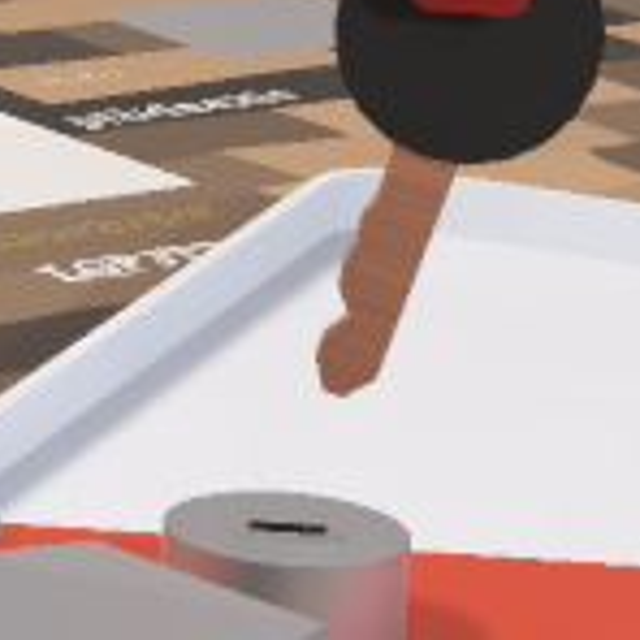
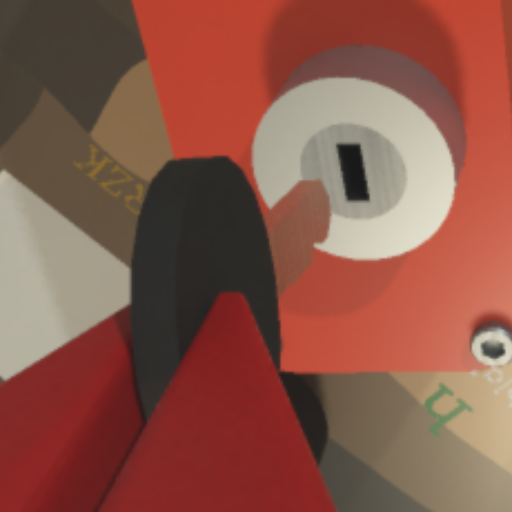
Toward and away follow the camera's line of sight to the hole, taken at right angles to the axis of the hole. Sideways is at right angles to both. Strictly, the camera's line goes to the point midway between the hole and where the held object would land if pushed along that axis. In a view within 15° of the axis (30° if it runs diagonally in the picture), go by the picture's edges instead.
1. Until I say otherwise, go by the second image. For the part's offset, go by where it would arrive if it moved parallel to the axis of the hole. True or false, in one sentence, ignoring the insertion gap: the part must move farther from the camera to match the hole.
True, it must move farther from the camera.
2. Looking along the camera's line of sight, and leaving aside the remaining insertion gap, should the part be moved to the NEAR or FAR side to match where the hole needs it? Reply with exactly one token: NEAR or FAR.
FAR
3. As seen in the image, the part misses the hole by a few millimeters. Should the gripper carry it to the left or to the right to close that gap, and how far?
To the right, 1.8 mm
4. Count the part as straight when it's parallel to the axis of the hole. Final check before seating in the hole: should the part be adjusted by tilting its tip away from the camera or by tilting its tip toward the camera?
It should be adjusted by tilting its tip 15° toward the camera.
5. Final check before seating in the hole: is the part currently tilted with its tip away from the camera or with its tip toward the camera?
It is tilted with its tip 15° away from the camera.
